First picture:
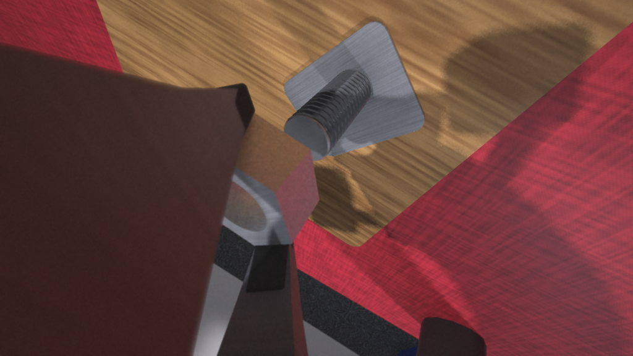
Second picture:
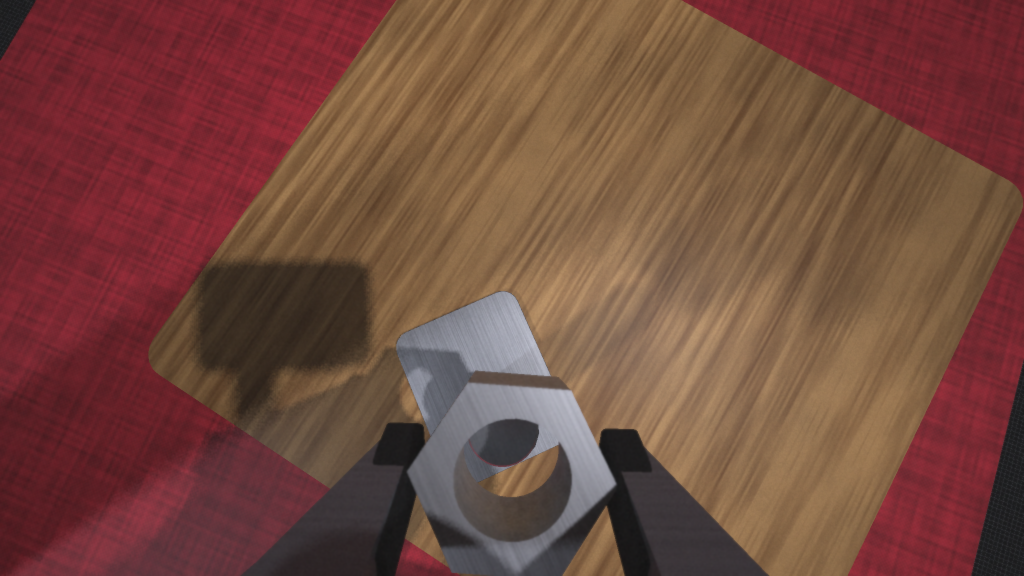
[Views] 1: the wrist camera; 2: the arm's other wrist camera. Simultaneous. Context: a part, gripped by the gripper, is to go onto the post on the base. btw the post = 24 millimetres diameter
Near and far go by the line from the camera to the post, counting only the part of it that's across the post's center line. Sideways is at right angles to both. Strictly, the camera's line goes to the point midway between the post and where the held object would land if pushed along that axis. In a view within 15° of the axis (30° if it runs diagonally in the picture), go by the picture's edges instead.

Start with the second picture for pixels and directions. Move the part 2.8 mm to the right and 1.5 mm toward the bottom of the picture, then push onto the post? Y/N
No. That move goes the wrong way. Shift the part 2.8 mm to the left and 1.5 mm toward the bottom of the picture. Then slide it straight on.
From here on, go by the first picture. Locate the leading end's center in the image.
[269, 166]
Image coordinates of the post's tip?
[305, 140]
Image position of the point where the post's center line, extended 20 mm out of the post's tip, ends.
[279, 167]
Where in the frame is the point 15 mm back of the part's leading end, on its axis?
[244, 193]
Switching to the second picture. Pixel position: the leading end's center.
[511, 447]
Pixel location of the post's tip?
[502, 430]
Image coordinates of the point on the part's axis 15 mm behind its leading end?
[512, 469]
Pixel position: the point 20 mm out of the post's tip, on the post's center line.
[500, 449]
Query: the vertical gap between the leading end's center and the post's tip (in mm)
23.3
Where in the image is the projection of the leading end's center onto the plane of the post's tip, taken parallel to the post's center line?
[511, 425]
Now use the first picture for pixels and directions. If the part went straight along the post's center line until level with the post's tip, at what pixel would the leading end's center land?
[300, 134]
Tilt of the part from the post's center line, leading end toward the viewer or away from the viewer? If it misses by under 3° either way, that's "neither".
neither
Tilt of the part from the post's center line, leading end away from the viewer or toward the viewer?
away
